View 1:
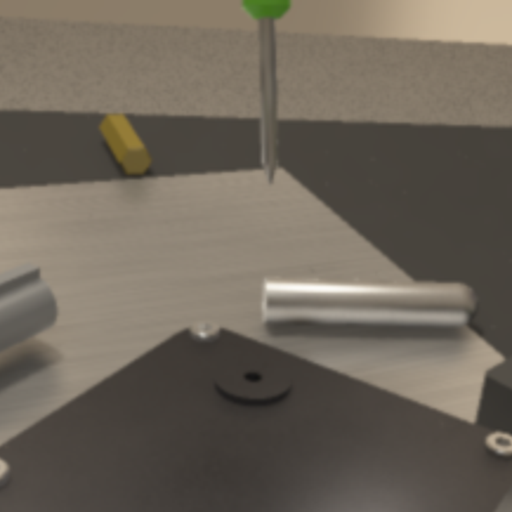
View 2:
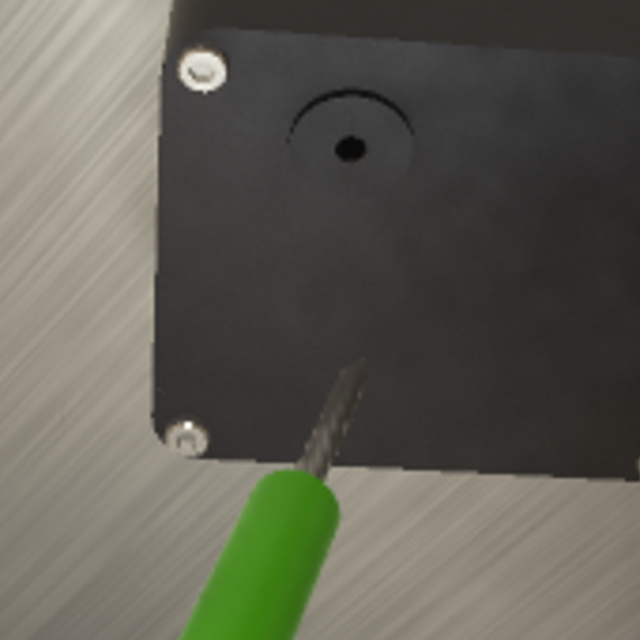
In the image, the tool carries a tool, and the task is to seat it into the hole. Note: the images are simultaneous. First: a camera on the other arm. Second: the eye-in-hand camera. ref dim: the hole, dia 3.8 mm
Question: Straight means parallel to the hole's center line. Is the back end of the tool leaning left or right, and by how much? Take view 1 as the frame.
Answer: Left, 6°
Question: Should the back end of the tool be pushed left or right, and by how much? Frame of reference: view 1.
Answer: Right, 6°
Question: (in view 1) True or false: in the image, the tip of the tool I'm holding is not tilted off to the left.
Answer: True
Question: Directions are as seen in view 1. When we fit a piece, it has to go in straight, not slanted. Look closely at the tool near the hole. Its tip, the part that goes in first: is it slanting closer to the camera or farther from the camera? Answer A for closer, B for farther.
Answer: A
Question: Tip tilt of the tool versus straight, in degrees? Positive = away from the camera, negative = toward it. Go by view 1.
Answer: -17°
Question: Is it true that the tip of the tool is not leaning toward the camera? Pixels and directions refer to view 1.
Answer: No
